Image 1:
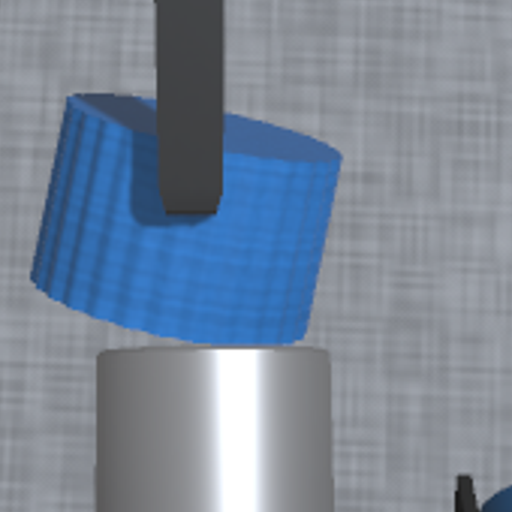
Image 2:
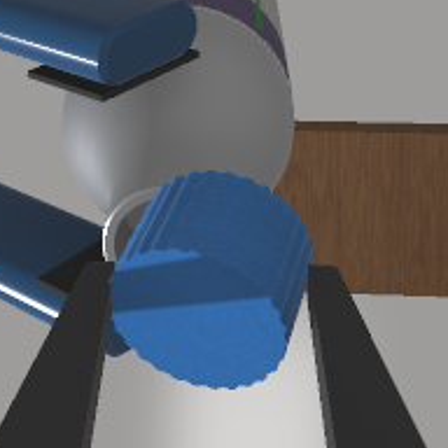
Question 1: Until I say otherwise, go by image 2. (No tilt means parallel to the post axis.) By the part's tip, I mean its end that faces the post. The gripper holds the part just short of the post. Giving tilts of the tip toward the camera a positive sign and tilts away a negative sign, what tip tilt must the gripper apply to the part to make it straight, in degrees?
-13°
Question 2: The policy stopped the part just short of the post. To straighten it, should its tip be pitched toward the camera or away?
Its tip should be pitched away from the camera.
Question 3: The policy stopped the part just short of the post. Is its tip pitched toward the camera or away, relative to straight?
Its tip is pitched toward the camera.
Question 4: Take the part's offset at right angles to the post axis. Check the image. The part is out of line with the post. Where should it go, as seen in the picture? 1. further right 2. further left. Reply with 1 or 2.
2
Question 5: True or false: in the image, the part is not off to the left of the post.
True
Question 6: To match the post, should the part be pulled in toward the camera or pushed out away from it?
Pushed out
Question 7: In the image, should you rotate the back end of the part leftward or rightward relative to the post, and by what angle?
Rightward, 16°
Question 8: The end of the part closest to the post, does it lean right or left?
It leans right.
